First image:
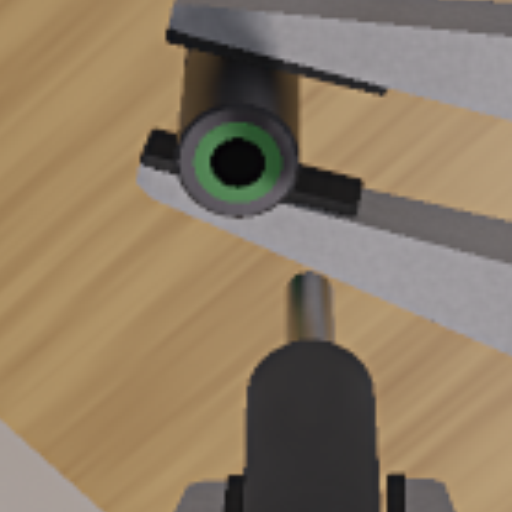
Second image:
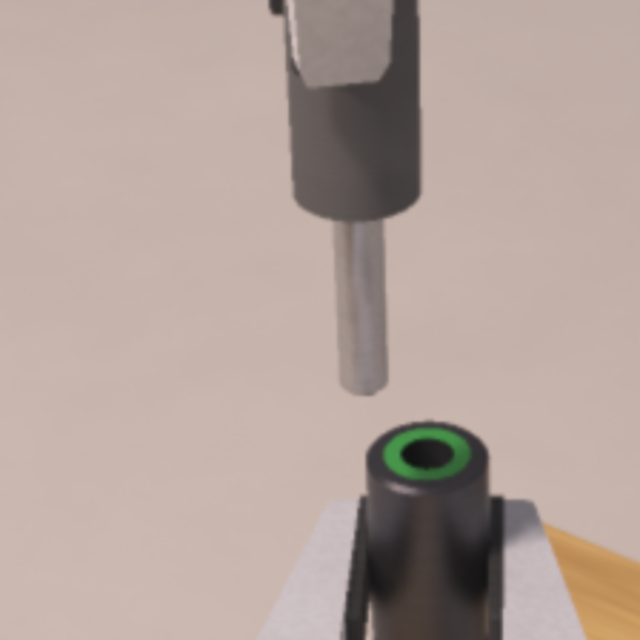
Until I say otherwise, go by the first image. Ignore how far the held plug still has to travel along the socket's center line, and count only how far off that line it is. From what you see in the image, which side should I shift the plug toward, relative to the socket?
The left

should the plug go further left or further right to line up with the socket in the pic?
further left

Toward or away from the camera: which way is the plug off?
Away from the camera

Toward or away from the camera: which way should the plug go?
Toward the camera

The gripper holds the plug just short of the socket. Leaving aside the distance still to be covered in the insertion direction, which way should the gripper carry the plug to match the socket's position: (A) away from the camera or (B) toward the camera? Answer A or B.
B
